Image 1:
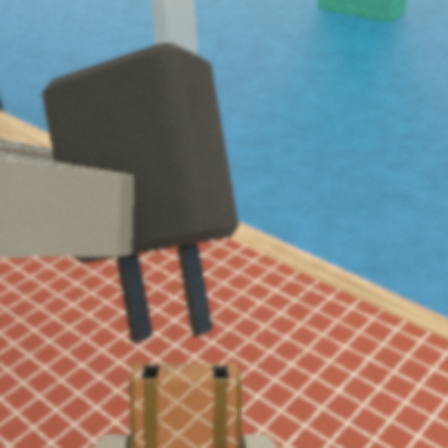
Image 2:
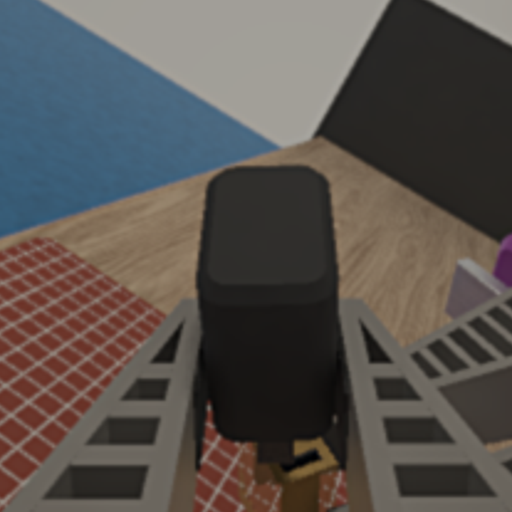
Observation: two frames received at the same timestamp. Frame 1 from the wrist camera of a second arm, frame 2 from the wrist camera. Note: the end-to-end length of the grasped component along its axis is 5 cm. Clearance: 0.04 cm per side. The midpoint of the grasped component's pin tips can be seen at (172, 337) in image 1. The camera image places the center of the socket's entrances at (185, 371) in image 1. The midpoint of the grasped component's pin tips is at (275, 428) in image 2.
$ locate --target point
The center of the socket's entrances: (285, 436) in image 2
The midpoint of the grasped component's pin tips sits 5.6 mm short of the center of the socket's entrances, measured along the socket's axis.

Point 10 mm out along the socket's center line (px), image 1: (185, 317)
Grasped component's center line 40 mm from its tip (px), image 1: (134, 122)
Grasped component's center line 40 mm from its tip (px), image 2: (269, 268)
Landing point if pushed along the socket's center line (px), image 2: (275, 451)
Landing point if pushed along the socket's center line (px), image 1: (172, 366)

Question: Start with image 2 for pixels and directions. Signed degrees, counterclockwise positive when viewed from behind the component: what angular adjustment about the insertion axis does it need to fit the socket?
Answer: +25.2

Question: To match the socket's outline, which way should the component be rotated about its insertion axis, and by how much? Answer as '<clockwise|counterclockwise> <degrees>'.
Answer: counterclockwise 25.2

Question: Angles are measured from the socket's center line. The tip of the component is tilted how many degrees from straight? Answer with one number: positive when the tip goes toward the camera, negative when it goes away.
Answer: -11.6°

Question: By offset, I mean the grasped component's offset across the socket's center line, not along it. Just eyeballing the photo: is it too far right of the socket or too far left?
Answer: It's too far left.

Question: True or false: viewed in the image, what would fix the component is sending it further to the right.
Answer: True

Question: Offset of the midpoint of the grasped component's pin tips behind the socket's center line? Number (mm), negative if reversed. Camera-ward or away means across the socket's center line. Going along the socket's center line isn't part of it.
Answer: -3.6

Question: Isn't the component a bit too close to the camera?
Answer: Yes

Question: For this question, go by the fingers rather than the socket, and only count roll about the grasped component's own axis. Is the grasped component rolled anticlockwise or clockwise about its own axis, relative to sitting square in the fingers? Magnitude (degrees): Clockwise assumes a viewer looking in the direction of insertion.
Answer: Anticlockwise, 0.2°

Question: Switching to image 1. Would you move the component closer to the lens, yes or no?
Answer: Yes

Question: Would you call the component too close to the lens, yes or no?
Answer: No
